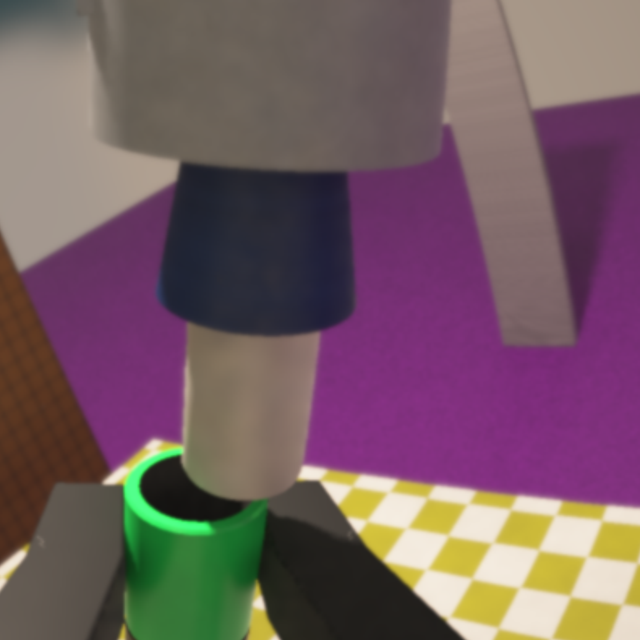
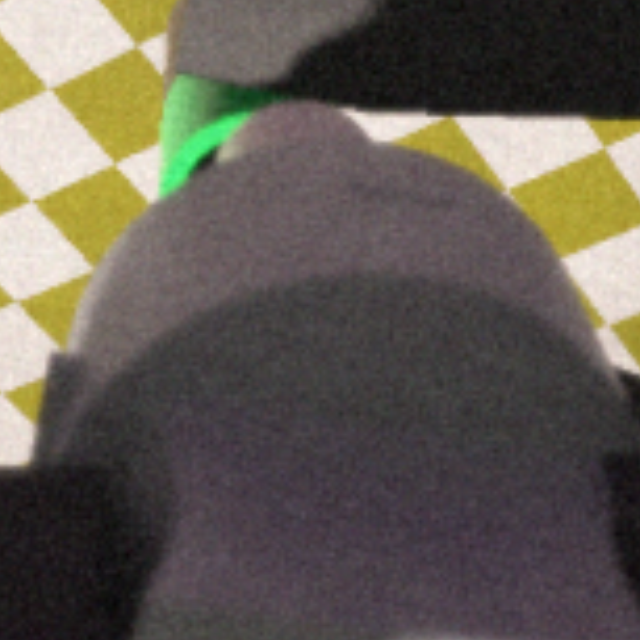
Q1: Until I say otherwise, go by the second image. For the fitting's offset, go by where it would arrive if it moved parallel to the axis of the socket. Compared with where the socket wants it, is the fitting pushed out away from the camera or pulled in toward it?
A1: Pulled in
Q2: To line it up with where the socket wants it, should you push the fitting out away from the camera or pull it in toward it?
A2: Push out
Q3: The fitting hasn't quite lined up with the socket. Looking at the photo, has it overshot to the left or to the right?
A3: It has overshot to the right.
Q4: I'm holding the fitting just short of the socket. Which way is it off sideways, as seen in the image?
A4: Right.
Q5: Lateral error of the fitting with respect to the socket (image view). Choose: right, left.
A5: Right
